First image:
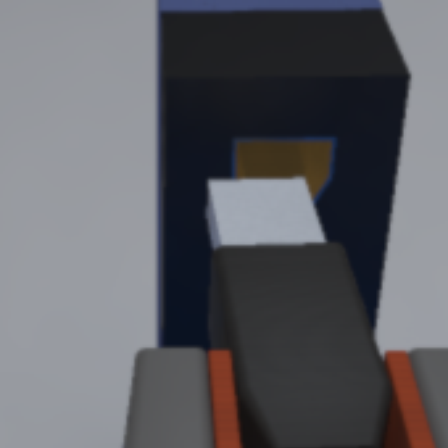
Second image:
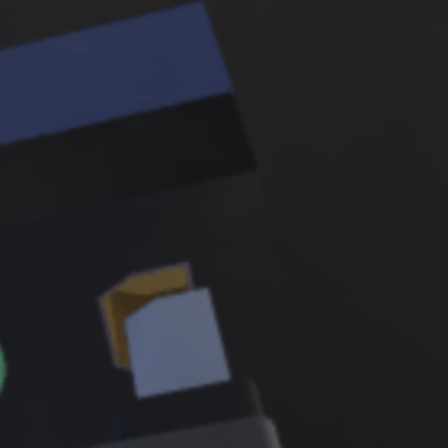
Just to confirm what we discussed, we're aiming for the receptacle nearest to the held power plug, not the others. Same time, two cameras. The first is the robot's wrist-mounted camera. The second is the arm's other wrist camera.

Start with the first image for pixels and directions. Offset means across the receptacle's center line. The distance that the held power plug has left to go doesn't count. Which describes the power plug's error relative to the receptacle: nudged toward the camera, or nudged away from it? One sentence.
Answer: It's nudged toward the camera.
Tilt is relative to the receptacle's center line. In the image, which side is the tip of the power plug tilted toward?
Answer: Left
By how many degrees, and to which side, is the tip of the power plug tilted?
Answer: 2.8° to the left
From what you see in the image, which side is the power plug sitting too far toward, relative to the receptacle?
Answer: The left
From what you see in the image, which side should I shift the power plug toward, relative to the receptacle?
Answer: The right
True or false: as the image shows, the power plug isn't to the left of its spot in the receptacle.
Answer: False
